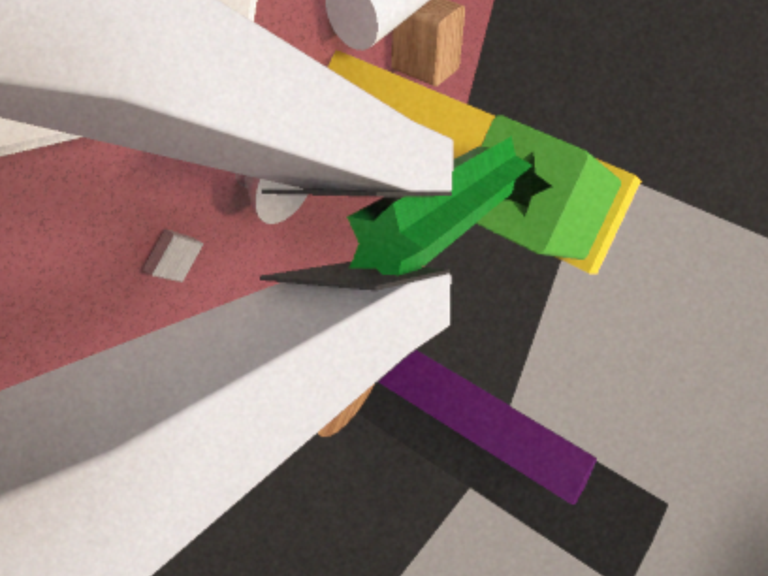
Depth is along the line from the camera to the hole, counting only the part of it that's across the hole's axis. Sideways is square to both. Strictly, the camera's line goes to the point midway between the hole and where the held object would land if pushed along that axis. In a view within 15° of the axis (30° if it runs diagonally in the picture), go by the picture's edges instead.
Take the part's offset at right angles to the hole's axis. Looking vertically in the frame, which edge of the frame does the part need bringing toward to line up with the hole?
The bottom edge
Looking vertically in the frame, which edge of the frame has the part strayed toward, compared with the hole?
The top edge
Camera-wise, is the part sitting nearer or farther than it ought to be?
farther
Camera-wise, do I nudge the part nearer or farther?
nearer
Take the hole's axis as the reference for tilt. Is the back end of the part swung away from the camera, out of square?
No
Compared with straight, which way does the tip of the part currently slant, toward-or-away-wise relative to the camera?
Away from the camera
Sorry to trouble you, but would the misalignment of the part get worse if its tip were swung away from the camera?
Yes
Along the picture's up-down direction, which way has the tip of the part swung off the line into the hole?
Upward
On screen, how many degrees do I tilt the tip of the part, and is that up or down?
16°, down
